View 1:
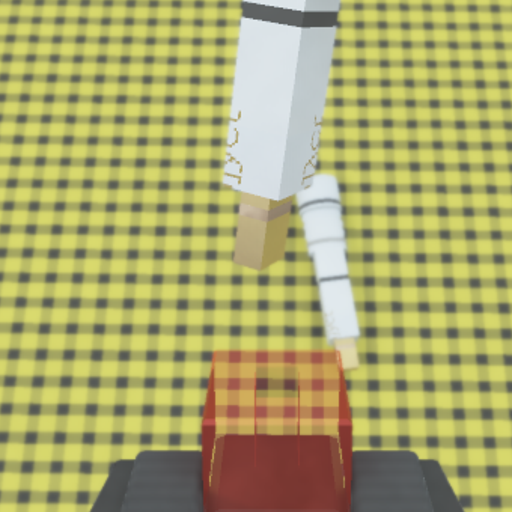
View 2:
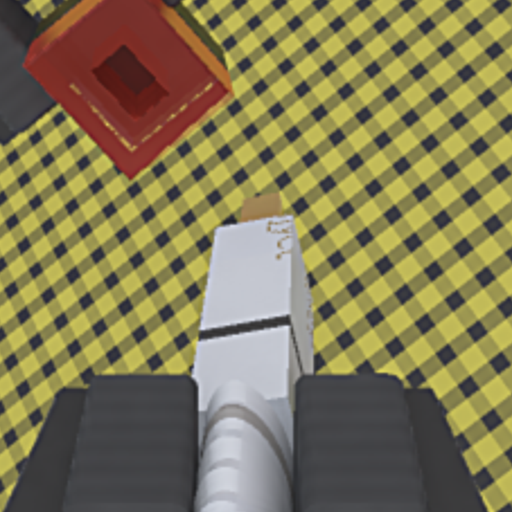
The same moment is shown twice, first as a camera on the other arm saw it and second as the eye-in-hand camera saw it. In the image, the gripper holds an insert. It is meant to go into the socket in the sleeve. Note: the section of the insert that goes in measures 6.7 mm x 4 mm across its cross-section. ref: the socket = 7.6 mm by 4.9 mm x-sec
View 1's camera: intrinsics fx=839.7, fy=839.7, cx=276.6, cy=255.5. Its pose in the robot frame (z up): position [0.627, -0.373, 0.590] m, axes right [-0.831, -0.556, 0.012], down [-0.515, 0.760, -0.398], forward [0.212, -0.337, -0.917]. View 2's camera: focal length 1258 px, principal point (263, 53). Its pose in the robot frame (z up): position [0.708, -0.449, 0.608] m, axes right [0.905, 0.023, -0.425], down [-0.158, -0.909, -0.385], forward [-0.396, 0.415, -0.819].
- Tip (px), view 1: (258, 260)
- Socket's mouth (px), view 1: (277, 381)
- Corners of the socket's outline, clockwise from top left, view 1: (255, 366), (298, 366), (299, 397), (254, 397)
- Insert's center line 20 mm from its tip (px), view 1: (278, 110)
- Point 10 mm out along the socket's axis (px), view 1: (277, 297)
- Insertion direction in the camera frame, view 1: [0.00, 0.95, 0.31]
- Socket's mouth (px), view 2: (130, 82)
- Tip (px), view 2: (267, 221)
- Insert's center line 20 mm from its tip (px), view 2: (261, 312)
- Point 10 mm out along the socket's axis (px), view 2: (128, 108)
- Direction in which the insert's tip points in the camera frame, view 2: [0.03, -0.30, 0.95]
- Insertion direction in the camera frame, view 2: [-0.09, -0.24, 0.97]
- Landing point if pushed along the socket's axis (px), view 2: (261, 197)
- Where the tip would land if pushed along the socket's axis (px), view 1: (259, 314)
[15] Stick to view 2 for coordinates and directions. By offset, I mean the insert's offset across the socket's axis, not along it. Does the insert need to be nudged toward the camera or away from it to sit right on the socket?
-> Toward it
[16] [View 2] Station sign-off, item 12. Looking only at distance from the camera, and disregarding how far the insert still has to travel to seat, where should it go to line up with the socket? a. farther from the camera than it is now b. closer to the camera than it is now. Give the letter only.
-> b
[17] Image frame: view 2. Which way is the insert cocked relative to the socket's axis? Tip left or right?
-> Right
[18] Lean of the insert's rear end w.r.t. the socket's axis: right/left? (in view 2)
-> Left
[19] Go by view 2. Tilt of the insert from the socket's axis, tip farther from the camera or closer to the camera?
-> Closer
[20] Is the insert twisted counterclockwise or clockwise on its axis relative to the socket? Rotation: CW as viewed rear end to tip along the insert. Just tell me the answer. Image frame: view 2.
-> Clockwise
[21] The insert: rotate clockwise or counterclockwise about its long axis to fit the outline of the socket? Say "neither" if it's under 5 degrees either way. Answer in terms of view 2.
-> Counterclockwise
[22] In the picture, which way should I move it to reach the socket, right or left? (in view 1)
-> right
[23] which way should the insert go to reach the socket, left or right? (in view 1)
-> right
